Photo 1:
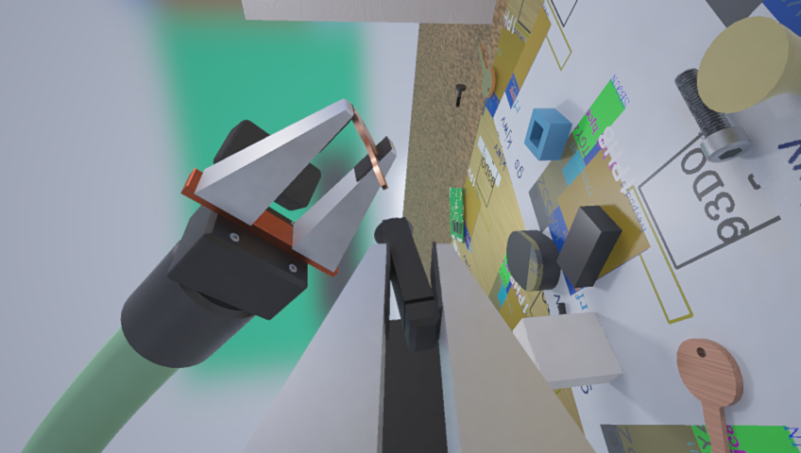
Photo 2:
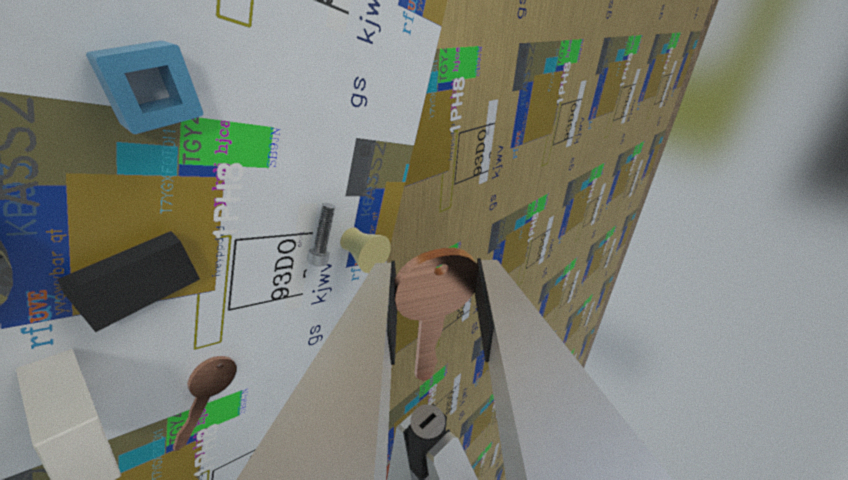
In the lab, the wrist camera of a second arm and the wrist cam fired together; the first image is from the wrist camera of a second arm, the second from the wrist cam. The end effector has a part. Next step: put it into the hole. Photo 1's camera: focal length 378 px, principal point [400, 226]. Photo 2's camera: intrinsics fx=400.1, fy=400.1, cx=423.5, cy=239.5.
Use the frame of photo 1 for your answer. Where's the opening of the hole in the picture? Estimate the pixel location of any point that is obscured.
[393, 233]

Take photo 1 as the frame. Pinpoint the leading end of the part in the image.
[384, 187]

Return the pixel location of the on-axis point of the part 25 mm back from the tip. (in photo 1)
[372, 154]

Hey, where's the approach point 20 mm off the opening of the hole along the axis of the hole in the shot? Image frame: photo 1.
[383, 199]

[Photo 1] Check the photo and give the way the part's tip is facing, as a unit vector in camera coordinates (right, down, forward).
[0.24, 0.65, -0.72]

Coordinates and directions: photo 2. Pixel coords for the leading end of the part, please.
[425, 377]

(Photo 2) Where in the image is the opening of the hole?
[427, 420]

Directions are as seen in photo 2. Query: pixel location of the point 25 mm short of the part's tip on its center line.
[430, 333]

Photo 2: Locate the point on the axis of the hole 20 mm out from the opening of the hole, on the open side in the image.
[428, 393]

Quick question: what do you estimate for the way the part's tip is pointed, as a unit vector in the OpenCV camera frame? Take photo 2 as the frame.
[-0.07, 0.78, 0.63]

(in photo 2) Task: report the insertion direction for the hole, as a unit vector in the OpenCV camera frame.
[-0.01, 0.78, 0.63]

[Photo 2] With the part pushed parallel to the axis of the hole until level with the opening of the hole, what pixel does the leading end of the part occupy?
[424, 417]

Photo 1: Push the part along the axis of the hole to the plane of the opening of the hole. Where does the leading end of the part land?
[398, 232]

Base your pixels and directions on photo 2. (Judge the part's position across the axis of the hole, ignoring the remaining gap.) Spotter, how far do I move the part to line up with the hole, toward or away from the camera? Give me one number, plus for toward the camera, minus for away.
+1.1 mm

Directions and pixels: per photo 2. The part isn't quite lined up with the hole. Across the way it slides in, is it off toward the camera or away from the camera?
away

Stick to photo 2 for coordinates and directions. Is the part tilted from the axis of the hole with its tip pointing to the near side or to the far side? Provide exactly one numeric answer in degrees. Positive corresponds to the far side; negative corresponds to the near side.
0

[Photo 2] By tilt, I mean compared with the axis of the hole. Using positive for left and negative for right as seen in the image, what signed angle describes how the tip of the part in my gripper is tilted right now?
3°

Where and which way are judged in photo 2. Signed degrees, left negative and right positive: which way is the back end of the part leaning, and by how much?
+3°

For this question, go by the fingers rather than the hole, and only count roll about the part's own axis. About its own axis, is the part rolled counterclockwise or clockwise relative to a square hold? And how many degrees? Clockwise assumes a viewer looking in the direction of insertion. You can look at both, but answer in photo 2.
counterclockwise, 18°

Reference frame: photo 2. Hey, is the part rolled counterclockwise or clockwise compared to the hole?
clockwise

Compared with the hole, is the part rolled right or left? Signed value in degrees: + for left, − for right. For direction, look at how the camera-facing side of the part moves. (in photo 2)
24
